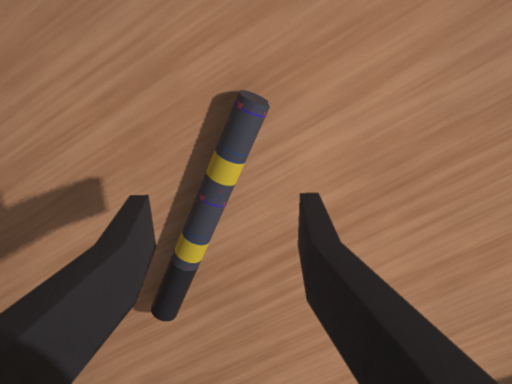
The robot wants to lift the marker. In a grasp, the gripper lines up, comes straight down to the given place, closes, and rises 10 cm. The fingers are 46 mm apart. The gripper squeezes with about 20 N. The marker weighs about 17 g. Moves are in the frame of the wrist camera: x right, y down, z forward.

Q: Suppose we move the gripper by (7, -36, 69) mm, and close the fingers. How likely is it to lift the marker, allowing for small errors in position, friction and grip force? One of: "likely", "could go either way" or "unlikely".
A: likely

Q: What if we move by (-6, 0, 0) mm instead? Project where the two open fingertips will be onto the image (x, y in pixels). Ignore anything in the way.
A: (132, 221) and (278, 220)

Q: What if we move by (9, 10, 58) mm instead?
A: (204, 235) and (306, 234)

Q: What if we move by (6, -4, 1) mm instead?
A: (172, 210) and (317, 208)
